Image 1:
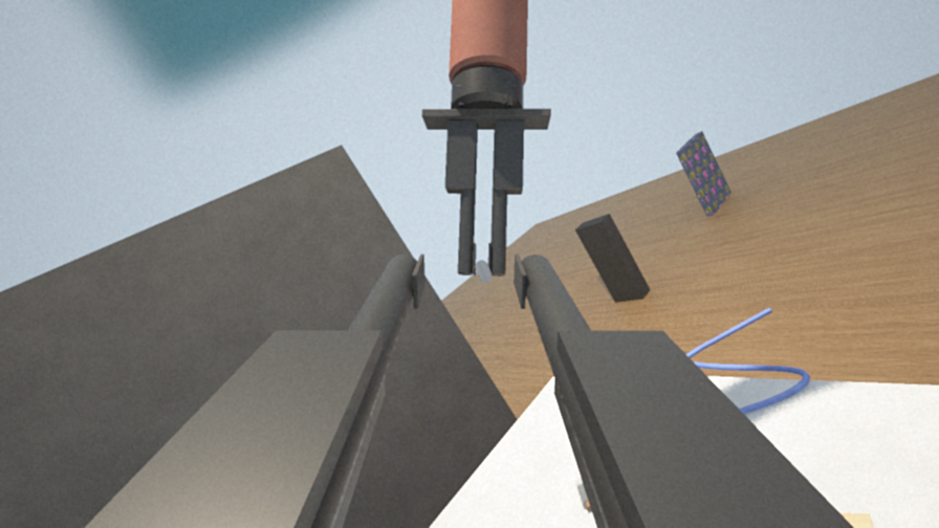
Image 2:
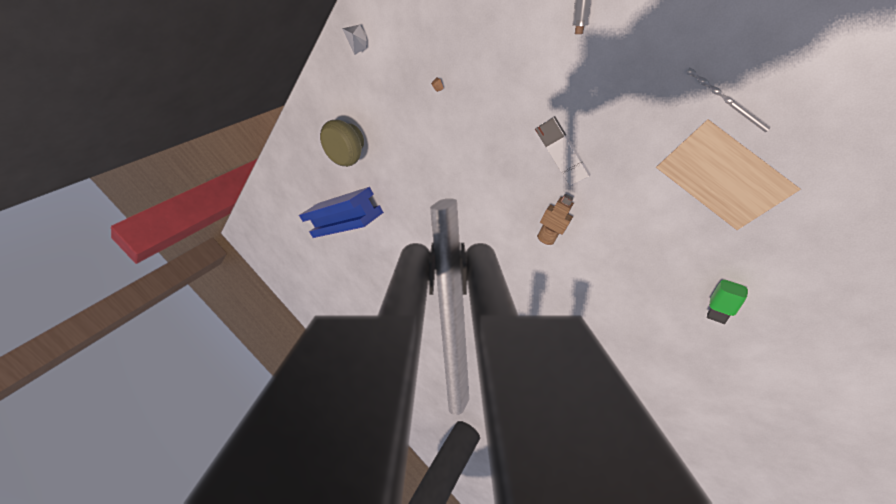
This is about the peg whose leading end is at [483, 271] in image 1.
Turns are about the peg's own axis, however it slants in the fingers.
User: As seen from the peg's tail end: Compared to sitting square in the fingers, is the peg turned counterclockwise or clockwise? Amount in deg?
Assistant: Clockwise, 23.0°

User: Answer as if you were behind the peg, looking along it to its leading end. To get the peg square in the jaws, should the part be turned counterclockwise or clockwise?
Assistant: Counterclockwise

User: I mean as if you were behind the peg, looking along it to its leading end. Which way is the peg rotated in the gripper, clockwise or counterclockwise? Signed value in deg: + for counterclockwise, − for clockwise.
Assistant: -23.0

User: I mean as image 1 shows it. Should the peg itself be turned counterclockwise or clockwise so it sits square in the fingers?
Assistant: Clockwise
